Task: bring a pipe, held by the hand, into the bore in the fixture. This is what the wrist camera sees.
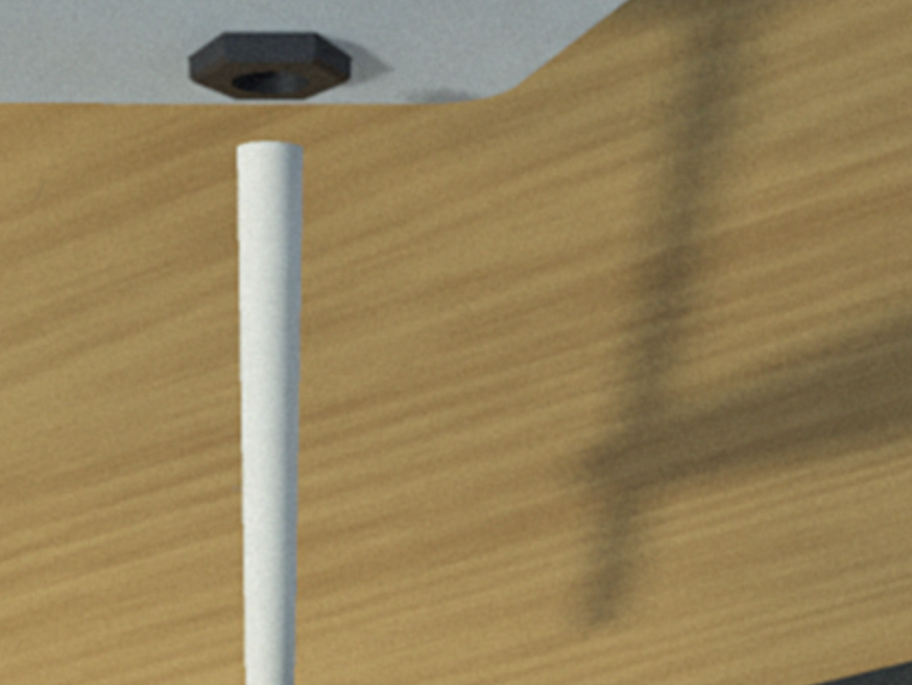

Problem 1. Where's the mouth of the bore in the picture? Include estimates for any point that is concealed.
(270, 83)
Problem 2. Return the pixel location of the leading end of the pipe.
(270, 148)
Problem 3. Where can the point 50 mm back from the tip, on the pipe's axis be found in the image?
(270, 619)
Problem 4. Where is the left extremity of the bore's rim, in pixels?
(230, 83)
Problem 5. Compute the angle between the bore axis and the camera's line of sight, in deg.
76.3 degrees
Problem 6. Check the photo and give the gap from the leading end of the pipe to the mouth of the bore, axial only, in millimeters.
5.2 mm
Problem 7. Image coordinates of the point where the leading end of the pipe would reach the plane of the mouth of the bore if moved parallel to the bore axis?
(270, 83)
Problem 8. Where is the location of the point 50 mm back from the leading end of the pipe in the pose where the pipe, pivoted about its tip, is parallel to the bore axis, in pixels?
(269, 619)
